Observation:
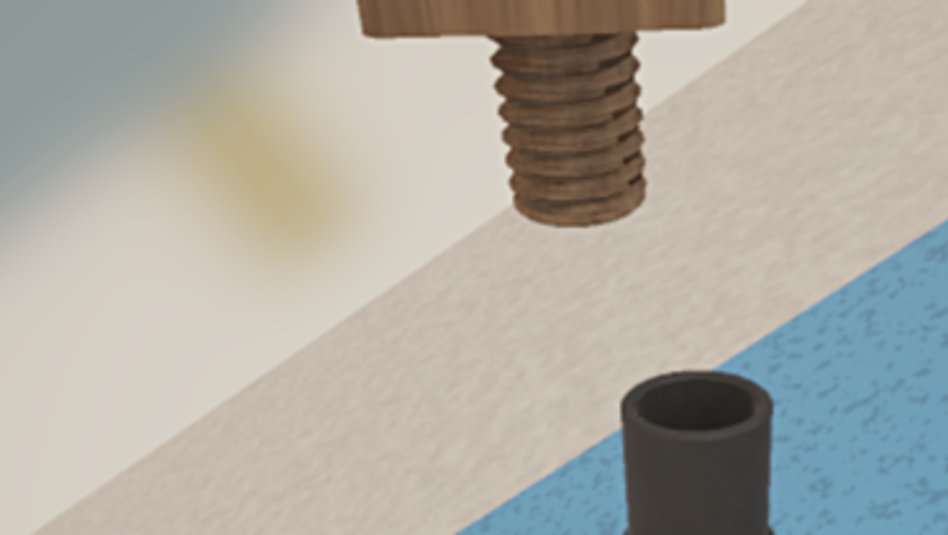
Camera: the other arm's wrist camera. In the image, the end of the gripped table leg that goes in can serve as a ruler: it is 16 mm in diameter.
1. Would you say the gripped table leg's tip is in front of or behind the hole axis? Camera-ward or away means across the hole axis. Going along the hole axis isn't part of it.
in front
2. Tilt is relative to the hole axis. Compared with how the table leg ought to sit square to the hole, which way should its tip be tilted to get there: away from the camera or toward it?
Toward it
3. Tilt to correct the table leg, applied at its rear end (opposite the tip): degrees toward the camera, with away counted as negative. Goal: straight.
-7°
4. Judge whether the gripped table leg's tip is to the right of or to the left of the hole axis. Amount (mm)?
13.5 mm left
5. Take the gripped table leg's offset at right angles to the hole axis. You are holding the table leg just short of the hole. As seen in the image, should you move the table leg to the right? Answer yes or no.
Yes
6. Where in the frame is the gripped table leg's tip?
(580, 200)
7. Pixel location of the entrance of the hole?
(696, 401)
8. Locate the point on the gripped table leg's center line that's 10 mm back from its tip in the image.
(570, 109)
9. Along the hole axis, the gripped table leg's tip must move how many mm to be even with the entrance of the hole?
29.5 mm
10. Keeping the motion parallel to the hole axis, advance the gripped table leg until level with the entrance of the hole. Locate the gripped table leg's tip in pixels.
(598, 430)
